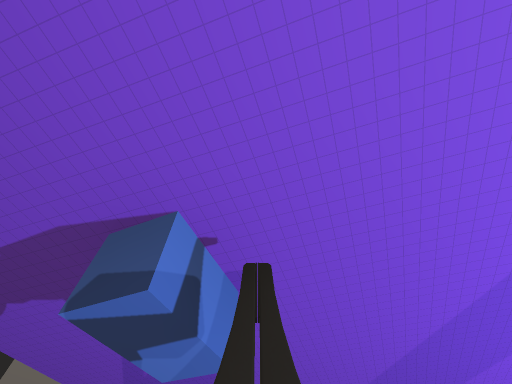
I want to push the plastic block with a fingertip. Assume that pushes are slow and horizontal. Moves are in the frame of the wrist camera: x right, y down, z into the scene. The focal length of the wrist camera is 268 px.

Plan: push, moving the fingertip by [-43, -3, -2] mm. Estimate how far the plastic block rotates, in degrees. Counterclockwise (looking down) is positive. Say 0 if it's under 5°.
23

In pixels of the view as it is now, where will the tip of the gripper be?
[158, 259]

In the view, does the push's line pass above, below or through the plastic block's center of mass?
Above it

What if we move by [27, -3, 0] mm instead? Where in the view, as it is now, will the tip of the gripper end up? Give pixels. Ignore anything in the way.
[319, 259]
